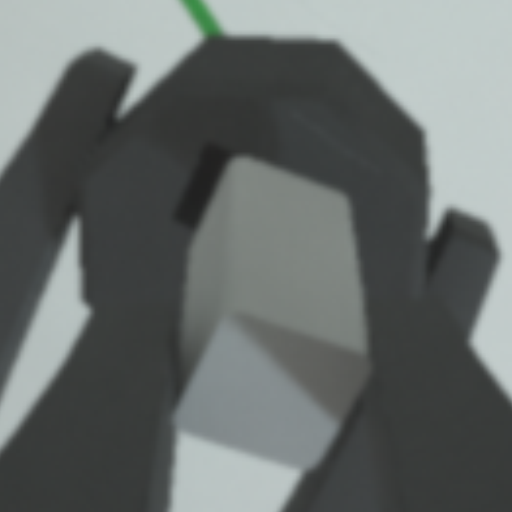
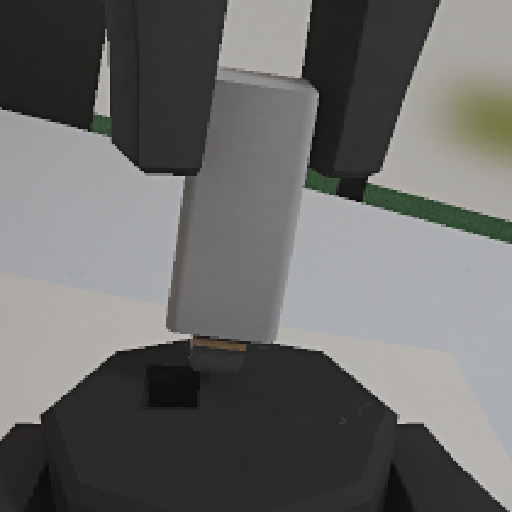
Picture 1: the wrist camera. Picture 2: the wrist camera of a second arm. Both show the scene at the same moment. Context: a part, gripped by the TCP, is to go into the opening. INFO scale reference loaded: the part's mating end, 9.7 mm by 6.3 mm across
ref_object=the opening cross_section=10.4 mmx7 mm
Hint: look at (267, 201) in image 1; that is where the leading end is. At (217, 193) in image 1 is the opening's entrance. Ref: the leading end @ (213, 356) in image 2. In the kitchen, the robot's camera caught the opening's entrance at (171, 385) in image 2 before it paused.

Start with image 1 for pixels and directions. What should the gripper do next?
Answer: Swing the part's rear end 8° left and 2° to the near side, pivoting on its leading end. Move the part 5.4 mm left and 2.3 mm to the far side. Then push it straight in.

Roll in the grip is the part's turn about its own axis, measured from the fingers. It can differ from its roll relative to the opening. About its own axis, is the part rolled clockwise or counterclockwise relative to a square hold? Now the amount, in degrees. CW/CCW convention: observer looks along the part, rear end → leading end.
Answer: 24° clockwise
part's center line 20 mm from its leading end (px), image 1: (269, 298)
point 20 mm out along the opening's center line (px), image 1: (184, 269)
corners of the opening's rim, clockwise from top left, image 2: (147, 364), (200, 365), (198, 408), (139, 407)
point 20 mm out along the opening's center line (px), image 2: (166, 233)
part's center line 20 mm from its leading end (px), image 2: (237, 206)
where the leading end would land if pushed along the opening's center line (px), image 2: (213, 375)
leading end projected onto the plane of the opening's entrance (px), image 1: (270, 193)

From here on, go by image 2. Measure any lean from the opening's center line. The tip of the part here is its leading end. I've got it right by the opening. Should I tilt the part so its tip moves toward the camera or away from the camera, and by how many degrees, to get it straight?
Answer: Tip toward the camera, 2°

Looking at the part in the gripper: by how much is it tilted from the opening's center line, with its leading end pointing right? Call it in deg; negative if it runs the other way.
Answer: -8
